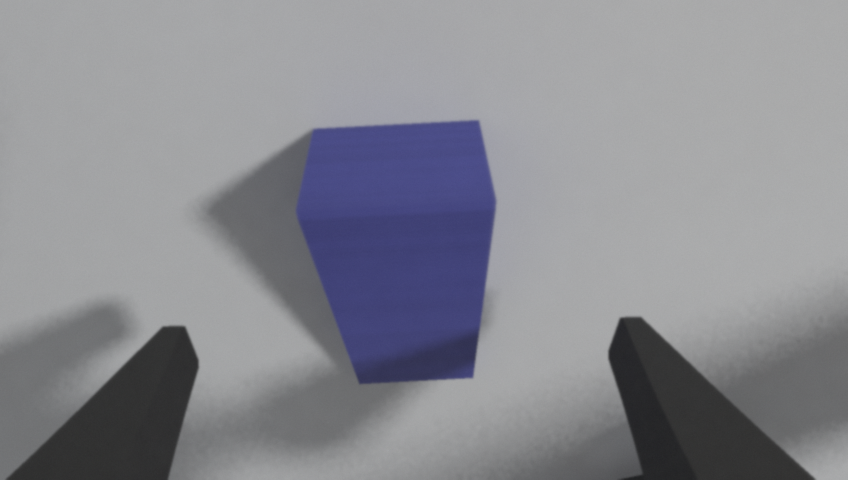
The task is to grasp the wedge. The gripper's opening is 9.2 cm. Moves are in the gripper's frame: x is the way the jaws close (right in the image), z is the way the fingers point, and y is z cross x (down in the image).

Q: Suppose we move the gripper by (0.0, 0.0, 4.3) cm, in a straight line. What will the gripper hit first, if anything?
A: The table

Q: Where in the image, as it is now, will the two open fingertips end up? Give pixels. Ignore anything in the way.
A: (234, 217) and (569, 213)

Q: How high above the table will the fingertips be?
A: -1.6 cm
